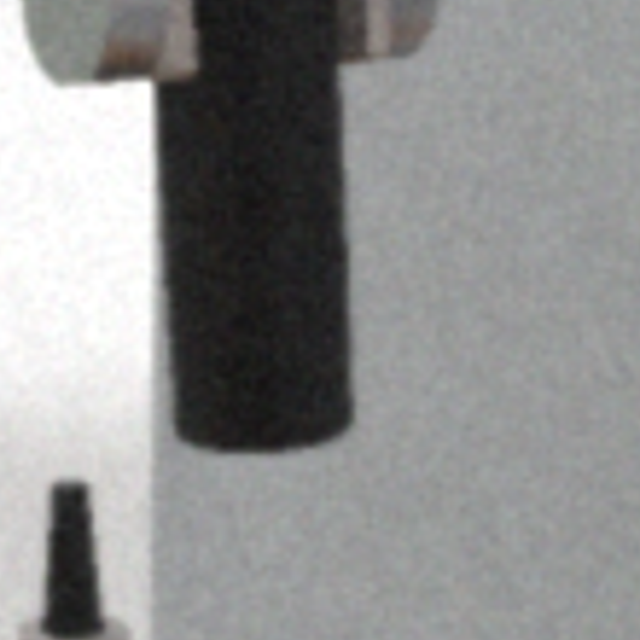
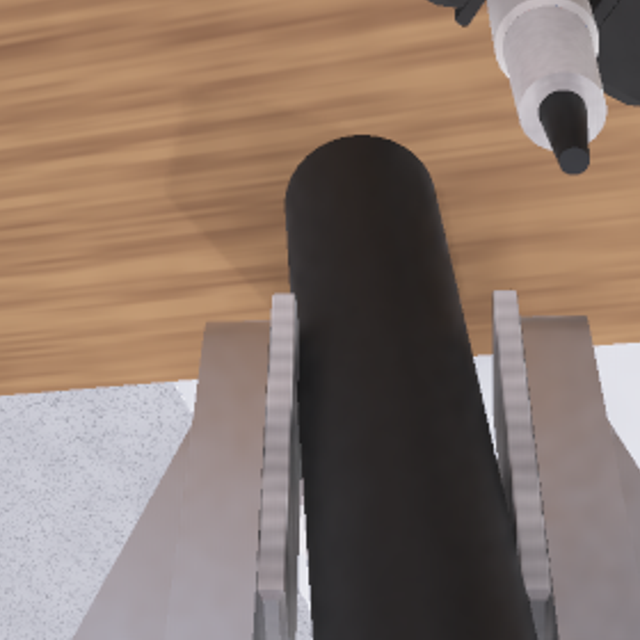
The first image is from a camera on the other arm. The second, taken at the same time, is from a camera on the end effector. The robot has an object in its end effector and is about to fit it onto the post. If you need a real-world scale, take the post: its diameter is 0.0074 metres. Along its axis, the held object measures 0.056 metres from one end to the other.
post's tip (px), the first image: [70, 485]
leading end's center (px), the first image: [263, 429]
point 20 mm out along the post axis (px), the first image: [63, 134]
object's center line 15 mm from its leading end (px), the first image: [251, 186]
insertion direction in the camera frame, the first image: [0.01, 0.95, 0.32]
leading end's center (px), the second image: [360, 201]
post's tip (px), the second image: [574, 161]
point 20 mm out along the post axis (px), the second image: [606, 298]
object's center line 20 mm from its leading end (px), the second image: [380, 342]
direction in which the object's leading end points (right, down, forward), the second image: [0.02, -0.36, 0.93]
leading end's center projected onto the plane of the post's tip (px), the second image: [360, 198]
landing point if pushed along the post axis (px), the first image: [263, 437]

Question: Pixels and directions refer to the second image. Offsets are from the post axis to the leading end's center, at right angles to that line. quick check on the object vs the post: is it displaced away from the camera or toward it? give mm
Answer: away from the camera, 1.3 mm

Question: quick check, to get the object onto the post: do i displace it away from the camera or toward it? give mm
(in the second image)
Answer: toward the camera, 1.3 mm

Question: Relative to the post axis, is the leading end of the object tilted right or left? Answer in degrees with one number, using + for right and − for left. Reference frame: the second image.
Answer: -4

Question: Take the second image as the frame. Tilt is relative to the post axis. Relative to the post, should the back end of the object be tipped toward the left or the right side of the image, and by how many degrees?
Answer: Toward the left side, 4 degrees

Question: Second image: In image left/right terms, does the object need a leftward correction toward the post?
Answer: No

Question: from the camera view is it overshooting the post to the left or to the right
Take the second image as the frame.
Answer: to the left
